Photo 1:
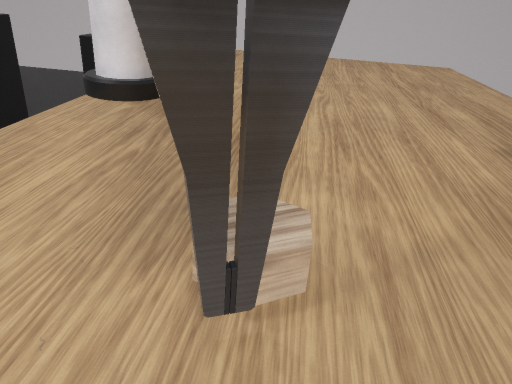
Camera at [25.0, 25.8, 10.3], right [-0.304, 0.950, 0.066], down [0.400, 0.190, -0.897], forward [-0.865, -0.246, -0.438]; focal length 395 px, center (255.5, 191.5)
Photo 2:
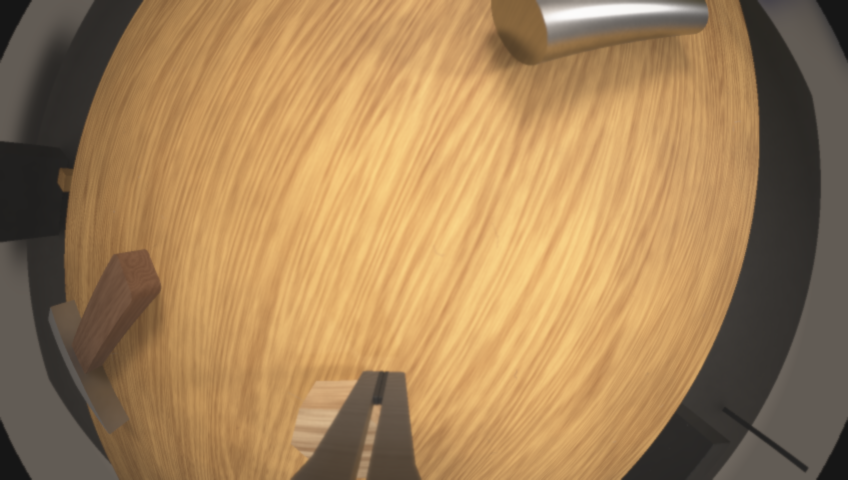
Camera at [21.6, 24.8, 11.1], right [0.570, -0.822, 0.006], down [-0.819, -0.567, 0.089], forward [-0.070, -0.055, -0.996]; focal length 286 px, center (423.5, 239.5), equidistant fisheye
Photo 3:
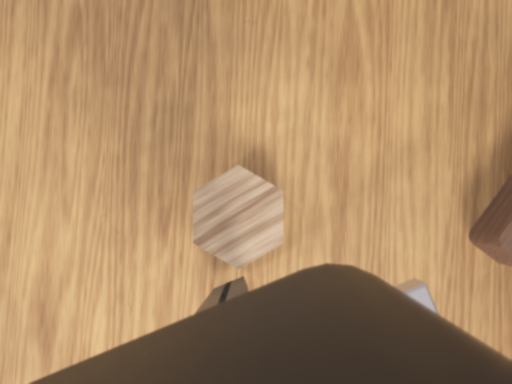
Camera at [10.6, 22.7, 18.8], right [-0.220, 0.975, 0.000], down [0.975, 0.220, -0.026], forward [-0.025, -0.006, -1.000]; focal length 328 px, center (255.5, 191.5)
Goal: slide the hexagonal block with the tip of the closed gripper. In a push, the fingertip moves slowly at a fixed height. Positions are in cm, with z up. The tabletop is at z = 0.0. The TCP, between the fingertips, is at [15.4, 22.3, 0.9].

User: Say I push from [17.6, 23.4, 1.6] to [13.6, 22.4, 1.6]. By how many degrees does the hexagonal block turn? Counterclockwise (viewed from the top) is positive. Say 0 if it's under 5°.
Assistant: 0

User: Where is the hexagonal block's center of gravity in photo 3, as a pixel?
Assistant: [239, 215]
